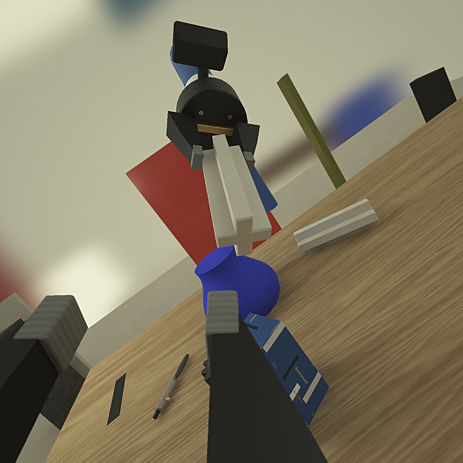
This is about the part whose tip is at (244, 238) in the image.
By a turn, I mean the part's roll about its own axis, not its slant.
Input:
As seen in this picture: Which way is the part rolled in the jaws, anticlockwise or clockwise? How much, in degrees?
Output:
17° anticlockwise

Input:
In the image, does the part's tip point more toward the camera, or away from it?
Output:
toward
